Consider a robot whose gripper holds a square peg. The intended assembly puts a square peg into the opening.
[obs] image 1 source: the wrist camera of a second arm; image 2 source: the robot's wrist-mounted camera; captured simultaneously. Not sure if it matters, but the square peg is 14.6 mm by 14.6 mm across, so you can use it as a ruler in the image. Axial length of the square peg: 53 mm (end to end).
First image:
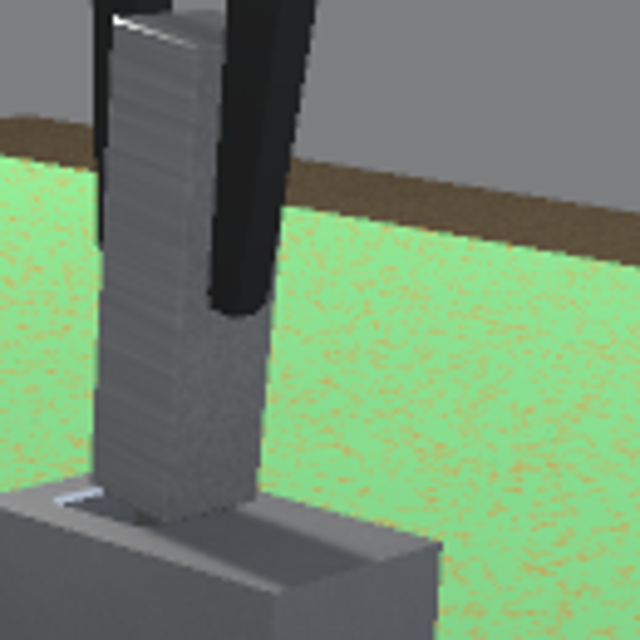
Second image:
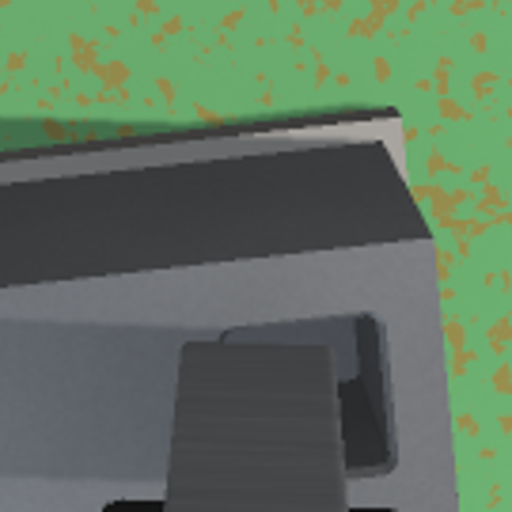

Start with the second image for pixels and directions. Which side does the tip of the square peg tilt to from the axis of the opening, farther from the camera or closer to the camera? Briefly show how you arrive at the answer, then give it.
Tip at (256, 418)
10 mm back along its center line: (256, 463)
If it were straight, that would be at (268, 468)
The difference has a component of 7.1 px closer to the camera
At about 10.77 px/mm, that's 7.1 / 10.77 = 0.7 mm
Its back end leans asin(0.7 / 10) = 4° that way, so its tip points farther from the camera
Answer: farther

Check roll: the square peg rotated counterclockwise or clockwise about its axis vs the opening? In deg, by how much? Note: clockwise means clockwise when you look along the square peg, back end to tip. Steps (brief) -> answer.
Across its tip, its midline runs from (180, 415) to (333, 420)
Matched to the opening, that would run from (180, 424) to (333, 412)
So it's rolled about 6° clockwise
Answer: 6° clockwise

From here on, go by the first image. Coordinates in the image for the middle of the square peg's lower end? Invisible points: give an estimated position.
(173, 491)

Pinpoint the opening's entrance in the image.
(141, 502)

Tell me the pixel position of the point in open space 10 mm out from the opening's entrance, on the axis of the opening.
(143, 419)

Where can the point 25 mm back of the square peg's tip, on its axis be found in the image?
(187, 284)

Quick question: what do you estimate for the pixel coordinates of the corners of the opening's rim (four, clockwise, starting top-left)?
(53, 500), (140, 478), (229, 504), (142, 527)

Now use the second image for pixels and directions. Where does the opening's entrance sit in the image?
(308, 401)

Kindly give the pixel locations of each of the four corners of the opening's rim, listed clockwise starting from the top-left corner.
(223, 335), (377, 317), (392, 467), (238, 486)

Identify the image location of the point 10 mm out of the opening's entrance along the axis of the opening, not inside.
(322, 449)

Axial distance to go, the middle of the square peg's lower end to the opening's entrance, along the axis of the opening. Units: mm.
2.4 mm

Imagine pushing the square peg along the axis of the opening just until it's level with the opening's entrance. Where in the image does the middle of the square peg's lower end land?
(254, 407)

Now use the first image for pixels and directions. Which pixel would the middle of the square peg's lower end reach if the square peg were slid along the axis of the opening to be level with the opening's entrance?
(172, 511)
